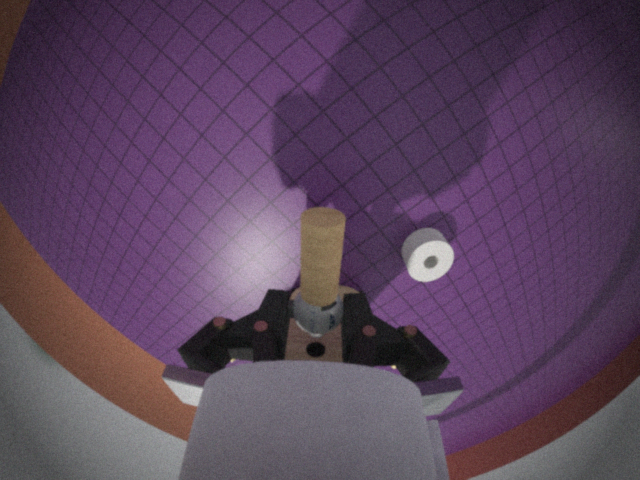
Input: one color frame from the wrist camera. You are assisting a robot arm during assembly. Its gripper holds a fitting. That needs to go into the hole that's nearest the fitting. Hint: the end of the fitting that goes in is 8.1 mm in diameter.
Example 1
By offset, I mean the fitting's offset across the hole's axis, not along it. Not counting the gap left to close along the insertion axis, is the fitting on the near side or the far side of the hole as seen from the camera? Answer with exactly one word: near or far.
far
